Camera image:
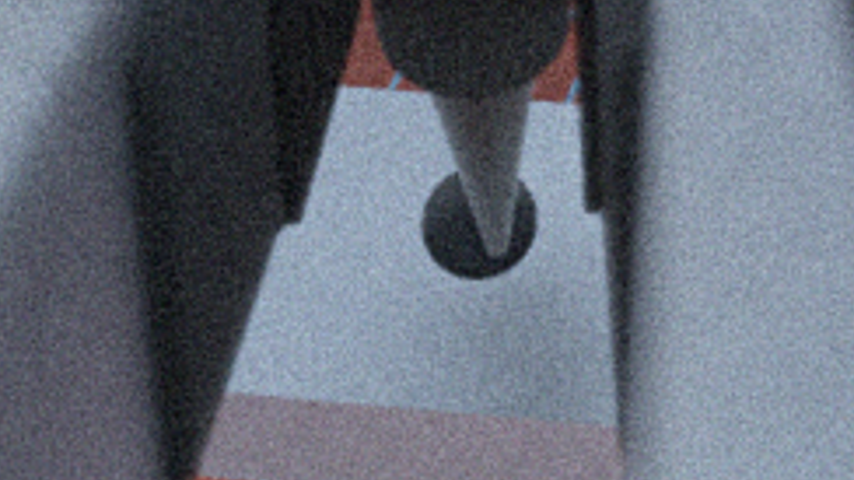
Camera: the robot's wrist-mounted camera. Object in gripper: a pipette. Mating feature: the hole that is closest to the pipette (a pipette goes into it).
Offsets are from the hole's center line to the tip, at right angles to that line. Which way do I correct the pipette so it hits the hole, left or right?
left

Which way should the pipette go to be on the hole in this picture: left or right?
left

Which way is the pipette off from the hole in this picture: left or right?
right

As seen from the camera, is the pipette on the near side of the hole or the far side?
near

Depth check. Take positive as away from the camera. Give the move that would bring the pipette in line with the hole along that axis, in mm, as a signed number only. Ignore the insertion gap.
+5.5

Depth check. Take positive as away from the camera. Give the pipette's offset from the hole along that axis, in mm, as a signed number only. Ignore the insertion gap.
-5.5

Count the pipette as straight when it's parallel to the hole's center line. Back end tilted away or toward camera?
away

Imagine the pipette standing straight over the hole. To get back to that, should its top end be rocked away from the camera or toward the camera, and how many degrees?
Toward the camera, 5.5 degrees.

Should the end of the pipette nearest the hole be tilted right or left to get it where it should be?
right
